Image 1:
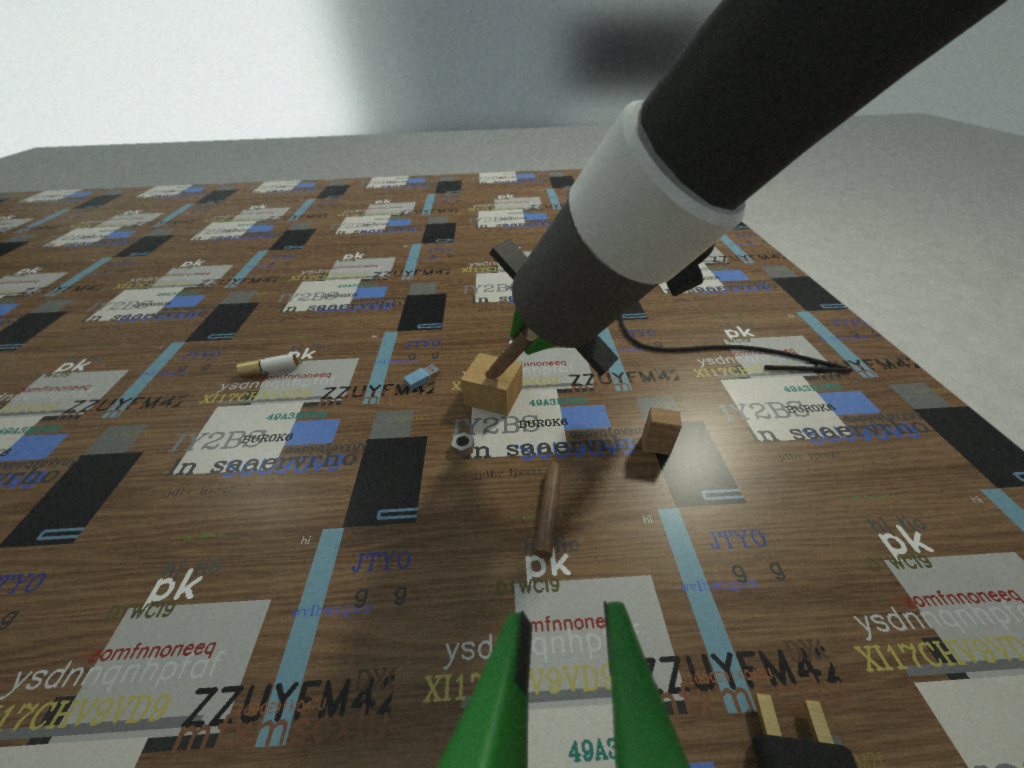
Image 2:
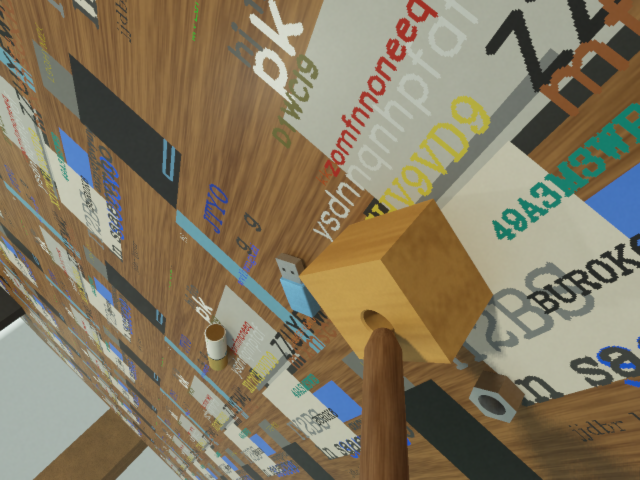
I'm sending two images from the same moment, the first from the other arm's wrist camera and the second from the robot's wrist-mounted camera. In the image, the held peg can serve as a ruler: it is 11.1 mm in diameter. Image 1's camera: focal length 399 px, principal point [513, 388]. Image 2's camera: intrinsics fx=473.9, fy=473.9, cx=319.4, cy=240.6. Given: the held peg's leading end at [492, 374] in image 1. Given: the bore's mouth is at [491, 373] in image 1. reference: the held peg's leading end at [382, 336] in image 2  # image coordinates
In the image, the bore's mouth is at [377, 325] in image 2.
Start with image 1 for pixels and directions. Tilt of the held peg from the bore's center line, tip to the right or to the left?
left
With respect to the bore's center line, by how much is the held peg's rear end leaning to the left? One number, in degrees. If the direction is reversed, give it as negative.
-24
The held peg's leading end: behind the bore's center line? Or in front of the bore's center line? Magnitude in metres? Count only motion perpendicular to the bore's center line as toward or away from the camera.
in front, 0.003 m
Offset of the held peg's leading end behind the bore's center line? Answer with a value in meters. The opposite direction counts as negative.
-0.003
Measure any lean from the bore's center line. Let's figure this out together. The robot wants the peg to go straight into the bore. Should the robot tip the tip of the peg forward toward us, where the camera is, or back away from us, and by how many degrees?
Forward toward us, 24 degrees.
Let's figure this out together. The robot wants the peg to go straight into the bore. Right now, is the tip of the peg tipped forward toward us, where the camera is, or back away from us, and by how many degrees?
Back away from us, 24 degrees.
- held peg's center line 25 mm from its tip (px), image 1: [504, 361]
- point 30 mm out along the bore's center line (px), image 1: [489, 345]
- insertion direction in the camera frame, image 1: [0.02, 0.73, 0.69]
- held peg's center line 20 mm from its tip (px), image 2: [383, 388]
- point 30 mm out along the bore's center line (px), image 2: [319, 399]
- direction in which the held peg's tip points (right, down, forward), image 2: [0.11, -0.53, 0.84]
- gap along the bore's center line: 0.002 m
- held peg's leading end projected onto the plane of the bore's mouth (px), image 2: [386, 331]
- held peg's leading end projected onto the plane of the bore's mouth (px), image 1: [492, 376]
